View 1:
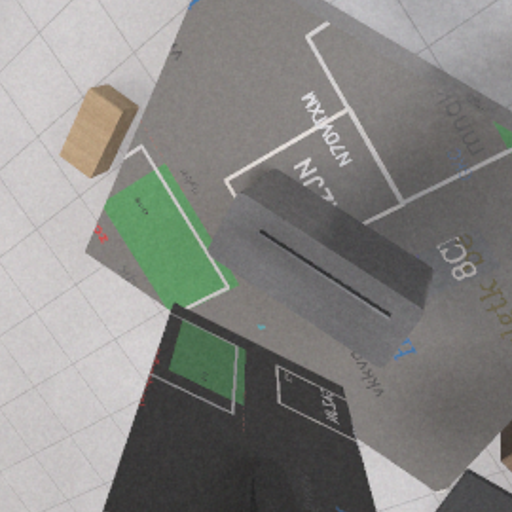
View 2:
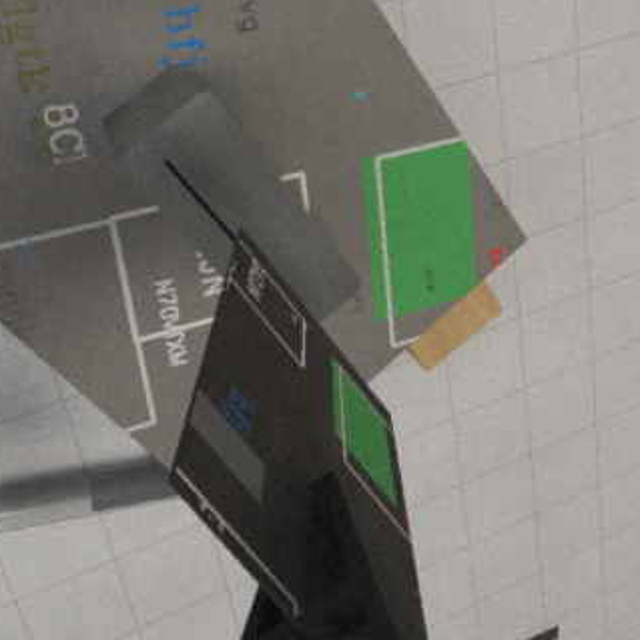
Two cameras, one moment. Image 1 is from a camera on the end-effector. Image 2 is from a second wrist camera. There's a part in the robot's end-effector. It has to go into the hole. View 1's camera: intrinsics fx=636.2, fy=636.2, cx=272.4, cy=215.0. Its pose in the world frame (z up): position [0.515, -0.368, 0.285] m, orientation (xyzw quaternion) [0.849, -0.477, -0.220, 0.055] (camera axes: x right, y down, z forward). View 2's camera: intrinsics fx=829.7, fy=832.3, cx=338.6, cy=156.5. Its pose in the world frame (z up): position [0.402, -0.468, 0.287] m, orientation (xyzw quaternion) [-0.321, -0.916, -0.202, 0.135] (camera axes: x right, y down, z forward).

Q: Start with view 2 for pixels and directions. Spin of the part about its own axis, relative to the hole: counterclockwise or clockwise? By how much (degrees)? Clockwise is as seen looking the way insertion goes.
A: 0.0°
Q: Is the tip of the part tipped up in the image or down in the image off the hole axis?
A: Down
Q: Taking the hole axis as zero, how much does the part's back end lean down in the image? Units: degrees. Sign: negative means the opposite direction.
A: -4.3
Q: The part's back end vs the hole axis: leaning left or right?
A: Left
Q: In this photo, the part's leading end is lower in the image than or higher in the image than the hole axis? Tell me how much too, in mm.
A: 1.1 mm lower
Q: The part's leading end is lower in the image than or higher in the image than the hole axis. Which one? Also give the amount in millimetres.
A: 1.1 mm lower
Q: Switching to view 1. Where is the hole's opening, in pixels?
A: [323, 273]
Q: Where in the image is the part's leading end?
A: [259, 346]
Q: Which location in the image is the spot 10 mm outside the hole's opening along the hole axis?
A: [316, 284]
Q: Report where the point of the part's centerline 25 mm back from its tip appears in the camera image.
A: [260, 390]
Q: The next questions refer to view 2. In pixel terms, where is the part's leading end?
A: [317, 324]
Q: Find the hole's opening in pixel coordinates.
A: [230, 235]
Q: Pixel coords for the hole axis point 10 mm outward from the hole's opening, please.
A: [240, 249]
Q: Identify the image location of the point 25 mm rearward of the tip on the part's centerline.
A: [317, 382]
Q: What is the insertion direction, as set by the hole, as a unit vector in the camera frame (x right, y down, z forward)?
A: [-0.38, -0.28, 0.88]
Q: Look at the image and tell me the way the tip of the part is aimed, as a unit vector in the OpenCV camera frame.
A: [-0.03, -0.23, 0.97]
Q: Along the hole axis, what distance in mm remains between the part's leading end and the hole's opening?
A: 51.6 mm
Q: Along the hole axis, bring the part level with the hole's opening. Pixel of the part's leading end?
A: [249, 236]
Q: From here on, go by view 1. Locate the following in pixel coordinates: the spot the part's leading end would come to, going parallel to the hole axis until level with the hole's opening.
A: [309, 275]
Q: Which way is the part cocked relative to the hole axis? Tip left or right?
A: Left
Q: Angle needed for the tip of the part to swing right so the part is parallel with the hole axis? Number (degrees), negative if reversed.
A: 20.2
